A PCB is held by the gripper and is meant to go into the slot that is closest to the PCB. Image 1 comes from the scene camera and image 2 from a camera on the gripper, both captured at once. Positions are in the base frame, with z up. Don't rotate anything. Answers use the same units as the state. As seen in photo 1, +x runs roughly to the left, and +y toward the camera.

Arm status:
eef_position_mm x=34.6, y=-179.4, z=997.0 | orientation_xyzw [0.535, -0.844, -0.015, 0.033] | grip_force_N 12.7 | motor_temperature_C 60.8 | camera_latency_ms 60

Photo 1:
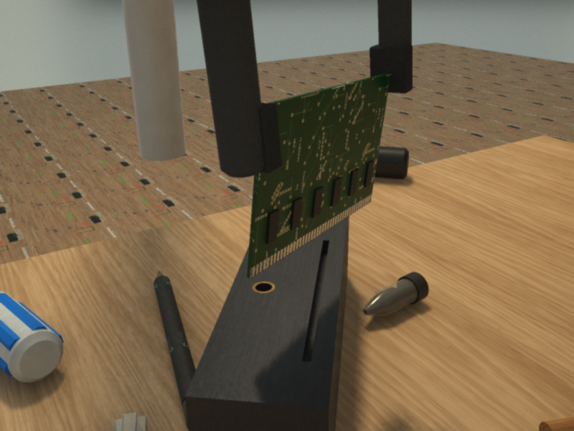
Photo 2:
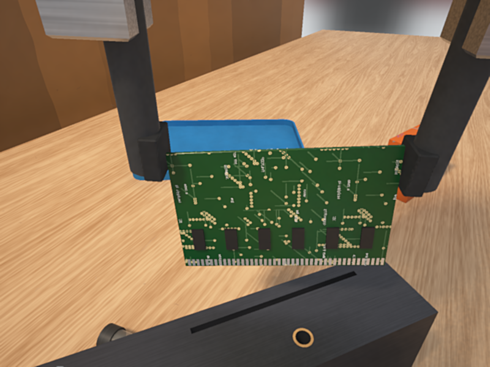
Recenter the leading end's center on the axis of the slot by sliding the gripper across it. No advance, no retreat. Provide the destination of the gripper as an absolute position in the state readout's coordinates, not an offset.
x=34.5, y=-179.1, z=997.0
